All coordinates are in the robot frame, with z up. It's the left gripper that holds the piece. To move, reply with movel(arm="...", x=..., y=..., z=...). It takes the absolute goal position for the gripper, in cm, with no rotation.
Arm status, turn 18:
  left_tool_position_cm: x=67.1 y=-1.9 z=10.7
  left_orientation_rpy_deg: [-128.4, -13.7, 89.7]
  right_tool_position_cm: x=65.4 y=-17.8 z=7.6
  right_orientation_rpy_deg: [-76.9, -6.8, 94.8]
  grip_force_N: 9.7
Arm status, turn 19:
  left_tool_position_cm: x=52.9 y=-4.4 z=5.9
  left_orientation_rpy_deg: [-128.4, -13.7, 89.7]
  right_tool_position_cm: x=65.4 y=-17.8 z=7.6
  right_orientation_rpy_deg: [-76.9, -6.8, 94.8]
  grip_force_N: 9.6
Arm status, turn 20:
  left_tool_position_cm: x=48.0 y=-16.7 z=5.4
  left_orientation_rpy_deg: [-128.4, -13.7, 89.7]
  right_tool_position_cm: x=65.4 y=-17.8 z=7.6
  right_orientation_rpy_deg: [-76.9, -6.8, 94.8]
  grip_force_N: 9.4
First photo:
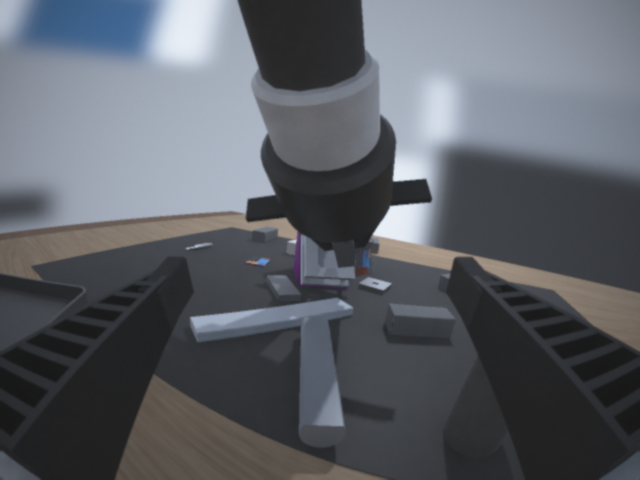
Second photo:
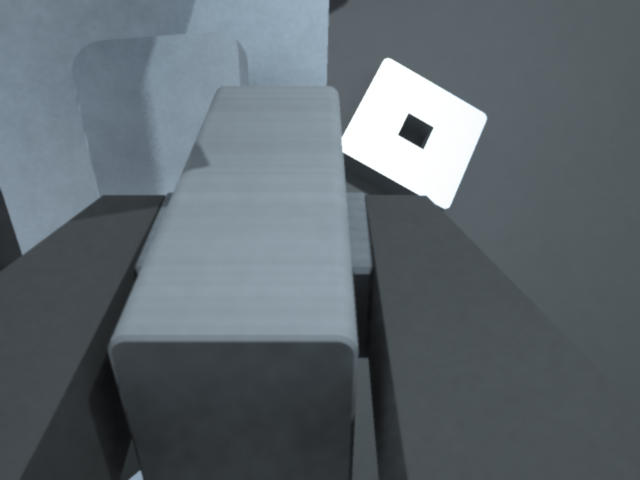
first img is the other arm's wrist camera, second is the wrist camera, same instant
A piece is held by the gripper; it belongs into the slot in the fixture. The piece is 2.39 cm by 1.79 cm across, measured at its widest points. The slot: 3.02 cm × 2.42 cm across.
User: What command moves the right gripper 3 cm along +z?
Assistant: movel(arm="right", x=65.4, y=-17.8, z=10.6)

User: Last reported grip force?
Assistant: 9.4 N
